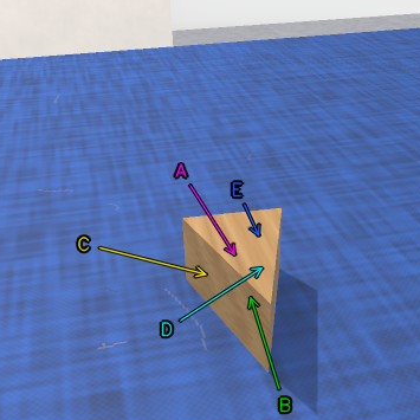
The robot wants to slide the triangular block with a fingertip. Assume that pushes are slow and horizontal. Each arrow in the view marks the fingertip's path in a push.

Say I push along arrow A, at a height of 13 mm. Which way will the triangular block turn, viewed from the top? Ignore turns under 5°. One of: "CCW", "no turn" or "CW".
no turn
